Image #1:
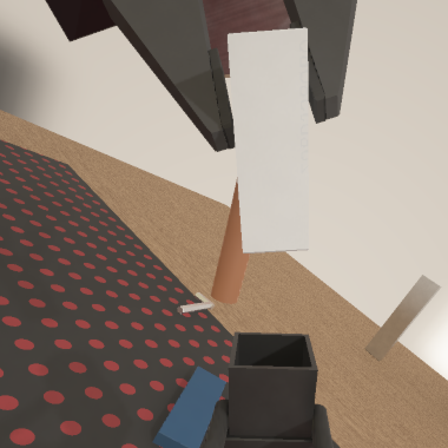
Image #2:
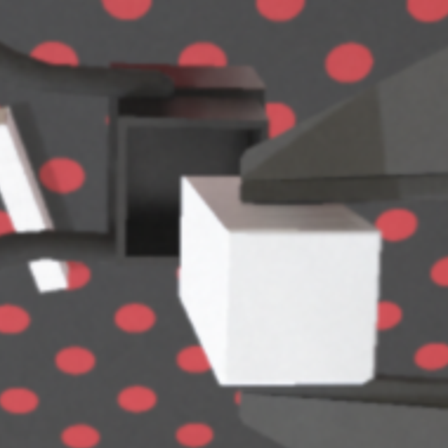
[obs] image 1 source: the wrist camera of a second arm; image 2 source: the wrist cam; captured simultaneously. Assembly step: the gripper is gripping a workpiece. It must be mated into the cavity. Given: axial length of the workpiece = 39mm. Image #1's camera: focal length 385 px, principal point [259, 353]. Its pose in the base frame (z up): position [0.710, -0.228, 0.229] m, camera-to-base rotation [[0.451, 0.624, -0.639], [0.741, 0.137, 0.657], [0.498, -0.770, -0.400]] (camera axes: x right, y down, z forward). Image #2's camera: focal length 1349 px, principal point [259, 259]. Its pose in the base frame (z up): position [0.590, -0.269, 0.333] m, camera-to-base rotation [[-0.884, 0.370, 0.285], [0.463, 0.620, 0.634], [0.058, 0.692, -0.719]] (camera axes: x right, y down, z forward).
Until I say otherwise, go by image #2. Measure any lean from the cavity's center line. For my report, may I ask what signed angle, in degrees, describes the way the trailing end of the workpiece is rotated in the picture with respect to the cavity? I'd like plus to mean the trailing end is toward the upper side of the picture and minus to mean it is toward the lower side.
+5°
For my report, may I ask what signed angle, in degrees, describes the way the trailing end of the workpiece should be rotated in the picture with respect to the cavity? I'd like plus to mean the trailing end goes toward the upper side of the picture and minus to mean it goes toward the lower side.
-5°
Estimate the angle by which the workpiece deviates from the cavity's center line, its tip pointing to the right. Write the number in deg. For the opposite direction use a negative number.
-3
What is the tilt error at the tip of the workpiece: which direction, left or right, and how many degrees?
Left, 3°
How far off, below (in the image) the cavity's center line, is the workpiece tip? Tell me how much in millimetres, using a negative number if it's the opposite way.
-0.1
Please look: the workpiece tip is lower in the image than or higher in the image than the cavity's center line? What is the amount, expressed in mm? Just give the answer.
0.1 mm higher
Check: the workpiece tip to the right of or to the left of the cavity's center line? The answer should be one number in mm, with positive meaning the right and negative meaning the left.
4.7
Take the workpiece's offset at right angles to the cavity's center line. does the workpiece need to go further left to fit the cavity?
yes
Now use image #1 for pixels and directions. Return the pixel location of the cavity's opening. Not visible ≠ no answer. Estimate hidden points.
[272, 349]
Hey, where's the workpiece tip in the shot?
[275, 247]
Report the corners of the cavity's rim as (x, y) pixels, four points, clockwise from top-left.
[238, 333], [304, 335], [312, 367], [234, 365]
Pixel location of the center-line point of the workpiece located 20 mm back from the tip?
[271, 153]
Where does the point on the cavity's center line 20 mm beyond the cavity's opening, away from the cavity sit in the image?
[275, 272]
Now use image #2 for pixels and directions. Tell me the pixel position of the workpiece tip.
[241, 236]
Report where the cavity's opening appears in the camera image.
[192, 193]
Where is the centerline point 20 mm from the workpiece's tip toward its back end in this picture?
[268, 268]
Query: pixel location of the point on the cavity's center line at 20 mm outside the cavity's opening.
[200, 228]
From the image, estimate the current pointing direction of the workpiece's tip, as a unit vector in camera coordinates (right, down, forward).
[-0.15, -0.19, 0.97]
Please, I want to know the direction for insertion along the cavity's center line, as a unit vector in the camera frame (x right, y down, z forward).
[-0.10, -0.27, 0.96]
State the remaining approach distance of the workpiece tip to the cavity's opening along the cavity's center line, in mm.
24.8 mm
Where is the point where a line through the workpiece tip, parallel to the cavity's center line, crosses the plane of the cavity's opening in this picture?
[226, 191]
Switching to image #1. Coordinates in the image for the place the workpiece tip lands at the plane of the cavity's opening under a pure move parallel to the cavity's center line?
[270, 341]
